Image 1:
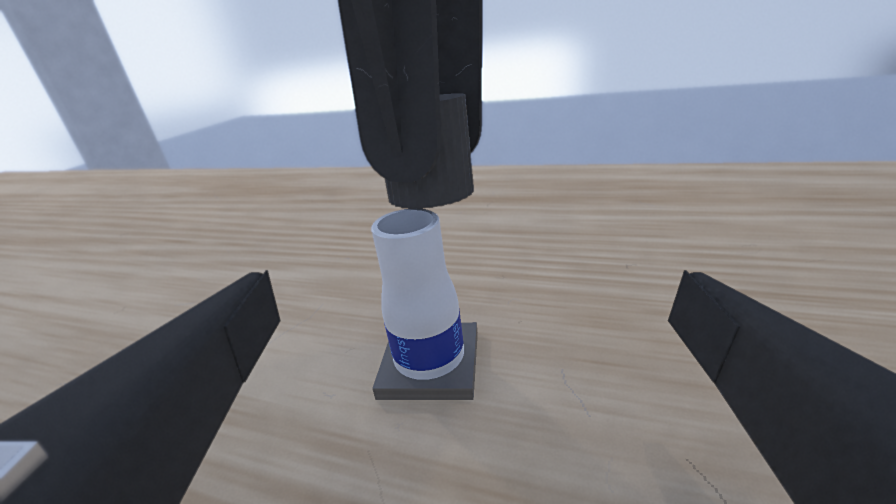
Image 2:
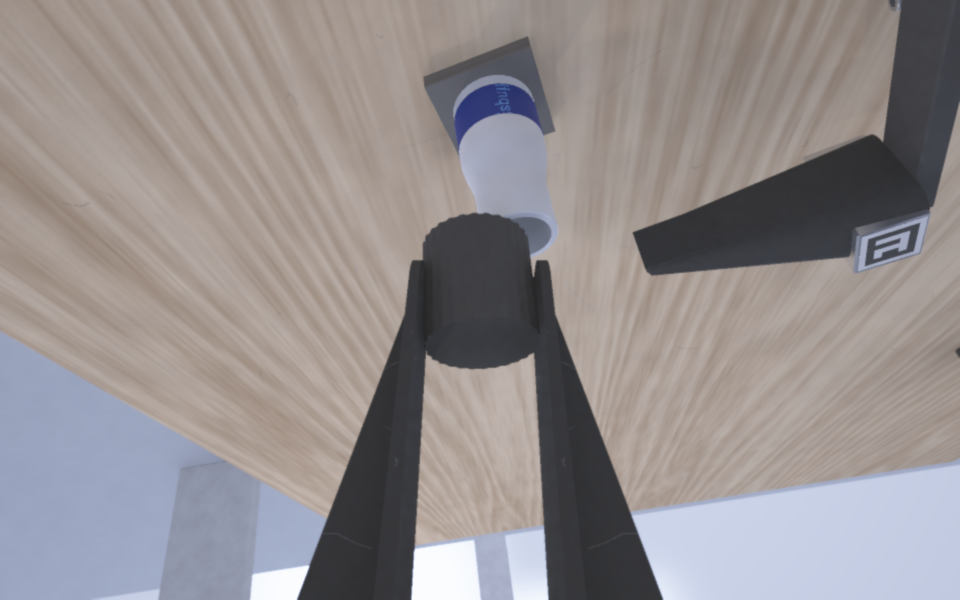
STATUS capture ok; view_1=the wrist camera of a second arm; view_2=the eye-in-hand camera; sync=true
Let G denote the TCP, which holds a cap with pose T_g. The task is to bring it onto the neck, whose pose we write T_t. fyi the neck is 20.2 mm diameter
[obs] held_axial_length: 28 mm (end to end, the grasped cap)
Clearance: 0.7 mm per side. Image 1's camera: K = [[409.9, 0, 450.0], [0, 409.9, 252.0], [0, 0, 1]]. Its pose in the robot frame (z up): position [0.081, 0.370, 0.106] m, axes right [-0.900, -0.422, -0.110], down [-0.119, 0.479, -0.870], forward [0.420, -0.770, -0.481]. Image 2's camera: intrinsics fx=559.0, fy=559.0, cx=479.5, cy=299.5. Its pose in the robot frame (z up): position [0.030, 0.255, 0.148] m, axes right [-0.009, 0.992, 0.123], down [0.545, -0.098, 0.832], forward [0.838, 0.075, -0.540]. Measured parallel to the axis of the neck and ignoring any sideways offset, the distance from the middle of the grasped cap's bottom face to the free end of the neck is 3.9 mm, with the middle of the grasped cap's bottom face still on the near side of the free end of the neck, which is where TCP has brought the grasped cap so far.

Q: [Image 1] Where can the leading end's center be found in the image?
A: [431, 194]
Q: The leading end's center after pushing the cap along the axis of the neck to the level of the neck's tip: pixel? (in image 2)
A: [473, 235]
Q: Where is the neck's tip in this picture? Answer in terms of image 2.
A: [520, 238]
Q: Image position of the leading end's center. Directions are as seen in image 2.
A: [475, 246]
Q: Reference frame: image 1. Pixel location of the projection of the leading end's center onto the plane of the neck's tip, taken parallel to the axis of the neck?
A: [433, 205]
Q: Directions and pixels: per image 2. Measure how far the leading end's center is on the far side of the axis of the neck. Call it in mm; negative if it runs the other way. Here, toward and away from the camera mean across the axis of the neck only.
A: -4.8
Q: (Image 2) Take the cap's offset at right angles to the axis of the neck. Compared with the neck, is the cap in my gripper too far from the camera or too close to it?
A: It's too close to the camera.
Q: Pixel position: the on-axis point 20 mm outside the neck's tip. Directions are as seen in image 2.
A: [533, 301]
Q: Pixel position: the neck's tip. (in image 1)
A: [405, 221]
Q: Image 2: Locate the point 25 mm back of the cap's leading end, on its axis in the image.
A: [482, 334]
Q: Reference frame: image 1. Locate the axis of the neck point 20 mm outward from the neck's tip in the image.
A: [393, 154]
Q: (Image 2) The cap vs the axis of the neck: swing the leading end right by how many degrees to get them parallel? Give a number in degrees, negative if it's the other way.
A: -4
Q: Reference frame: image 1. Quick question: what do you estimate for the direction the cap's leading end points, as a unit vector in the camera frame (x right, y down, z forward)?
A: [0.12, 0.90, 0.42]
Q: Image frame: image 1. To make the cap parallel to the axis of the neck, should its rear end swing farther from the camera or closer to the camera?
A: closer
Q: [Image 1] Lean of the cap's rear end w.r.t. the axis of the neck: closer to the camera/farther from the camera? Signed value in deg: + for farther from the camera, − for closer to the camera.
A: 4
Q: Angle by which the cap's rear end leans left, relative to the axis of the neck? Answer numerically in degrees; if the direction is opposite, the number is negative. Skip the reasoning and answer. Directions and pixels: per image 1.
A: 0
